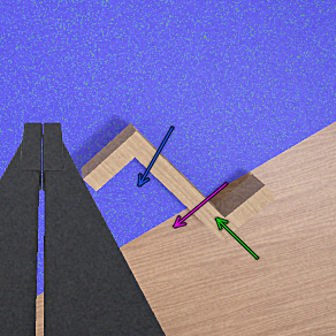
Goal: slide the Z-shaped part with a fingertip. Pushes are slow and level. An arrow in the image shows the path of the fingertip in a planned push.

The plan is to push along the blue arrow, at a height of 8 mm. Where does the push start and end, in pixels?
From [172, 127] to [139, 184]

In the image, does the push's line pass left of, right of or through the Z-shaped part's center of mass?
Left of it

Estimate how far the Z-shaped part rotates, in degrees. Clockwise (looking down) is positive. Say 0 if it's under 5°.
-29
